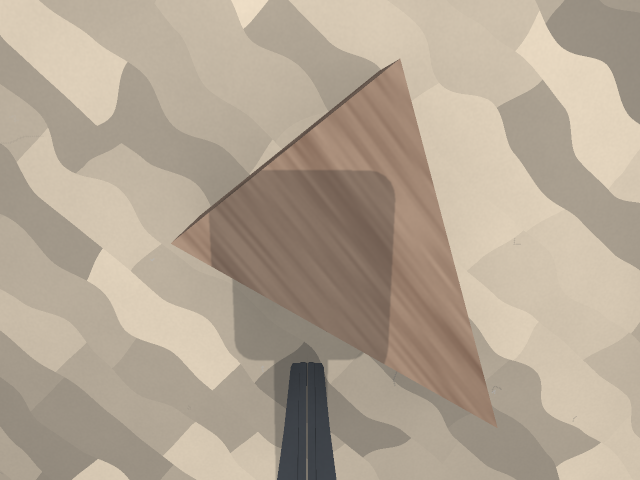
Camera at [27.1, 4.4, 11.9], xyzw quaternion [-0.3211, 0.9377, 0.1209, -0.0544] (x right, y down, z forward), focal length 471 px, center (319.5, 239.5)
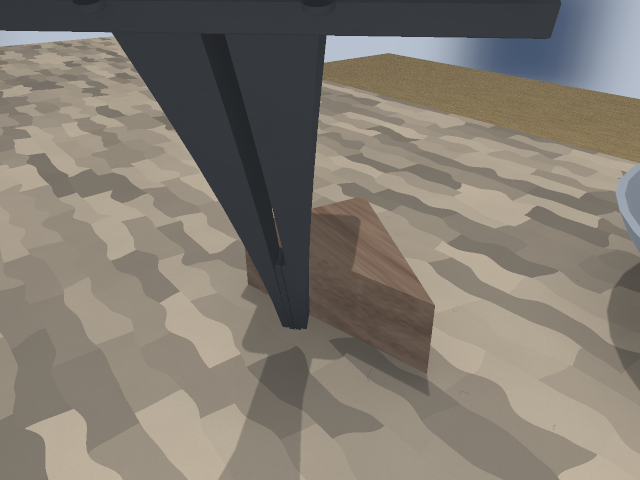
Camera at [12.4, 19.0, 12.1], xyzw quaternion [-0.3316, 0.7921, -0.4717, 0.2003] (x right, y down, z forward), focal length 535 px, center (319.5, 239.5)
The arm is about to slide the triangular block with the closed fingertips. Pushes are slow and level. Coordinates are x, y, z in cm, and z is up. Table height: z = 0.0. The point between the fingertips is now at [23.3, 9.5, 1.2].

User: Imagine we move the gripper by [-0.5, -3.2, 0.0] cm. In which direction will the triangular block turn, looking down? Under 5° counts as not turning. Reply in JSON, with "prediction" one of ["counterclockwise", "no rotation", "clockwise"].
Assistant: {"prediction": "counterclockwise"}
